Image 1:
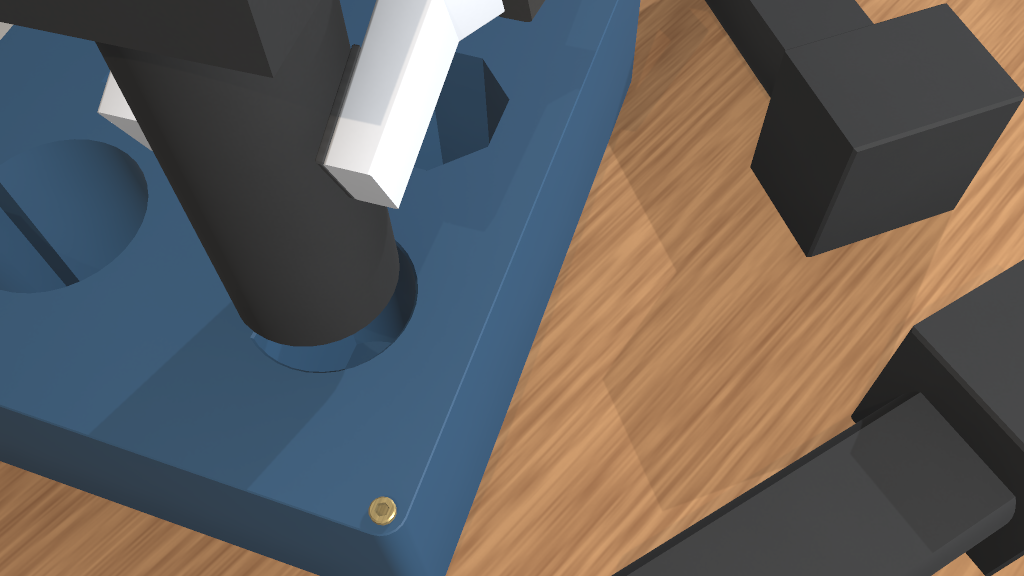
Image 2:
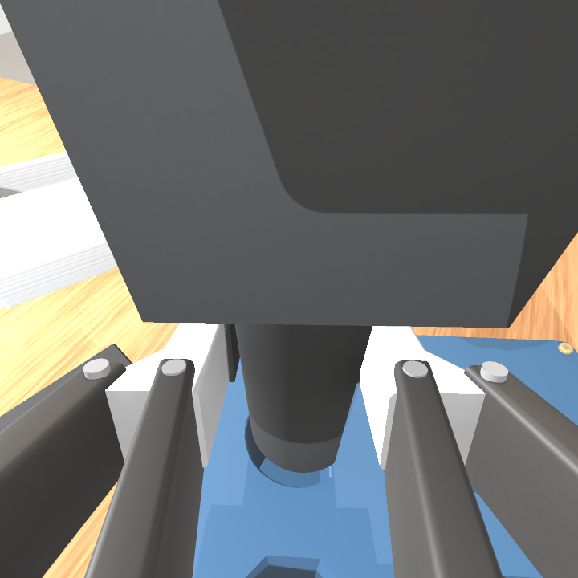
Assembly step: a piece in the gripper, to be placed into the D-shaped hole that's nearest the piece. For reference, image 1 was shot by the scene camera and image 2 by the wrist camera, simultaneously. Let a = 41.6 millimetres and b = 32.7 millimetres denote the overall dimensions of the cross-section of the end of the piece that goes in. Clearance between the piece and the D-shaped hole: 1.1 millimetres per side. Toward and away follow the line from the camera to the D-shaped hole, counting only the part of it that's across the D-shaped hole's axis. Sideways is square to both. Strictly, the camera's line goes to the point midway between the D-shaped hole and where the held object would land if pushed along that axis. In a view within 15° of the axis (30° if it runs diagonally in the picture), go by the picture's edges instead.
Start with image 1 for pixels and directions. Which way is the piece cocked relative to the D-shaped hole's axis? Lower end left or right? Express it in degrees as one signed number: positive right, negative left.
-1
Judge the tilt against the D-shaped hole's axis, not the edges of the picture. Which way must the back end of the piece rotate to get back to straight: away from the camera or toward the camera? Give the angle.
Toward the camera, 2°
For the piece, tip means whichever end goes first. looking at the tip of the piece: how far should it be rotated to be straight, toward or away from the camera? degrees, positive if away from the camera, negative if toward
+2°
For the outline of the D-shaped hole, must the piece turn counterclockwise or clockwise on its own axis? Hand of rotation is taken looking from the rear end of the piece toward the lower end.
clockwise
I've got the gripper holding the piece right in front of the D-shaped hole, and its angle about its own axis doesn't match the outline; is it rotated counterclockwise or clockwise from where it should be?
It's rotated 2° counterclockwise from where it should be.
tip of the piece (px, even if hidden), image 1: x=316, y=275
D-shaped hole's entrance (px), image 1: x=329, y=293
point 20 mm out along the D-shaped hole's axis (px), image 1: x=313, y=250
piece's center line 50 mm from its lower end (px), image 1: x=265, y=138
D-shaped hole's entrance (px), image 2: x=298, y=430
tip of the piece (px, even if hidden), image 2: x=302, y=419
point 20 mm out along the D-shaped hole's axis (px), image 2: x=298, y=408
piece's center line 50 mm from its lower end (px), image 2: x=307, y=351
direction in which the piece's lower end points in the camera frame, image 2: [-0.01, 0.68, 0.74]
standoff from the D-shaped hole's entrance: 9 mm
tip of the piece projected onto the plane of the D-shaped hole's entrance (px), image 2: x=301, y=429
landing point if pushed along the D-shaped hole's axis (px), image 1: x=323, y=293
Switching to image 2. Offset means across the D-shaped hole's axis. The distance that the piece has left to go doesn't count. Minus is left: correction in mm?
-2 mm
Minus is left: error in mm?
2 mm
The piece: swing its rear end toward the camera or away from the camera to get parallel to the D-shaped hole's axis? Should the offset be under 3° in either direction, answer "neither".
neither
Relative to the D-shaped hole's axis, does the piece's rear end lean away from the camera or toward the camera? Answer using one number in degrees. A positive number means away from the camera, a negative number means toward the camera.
-2
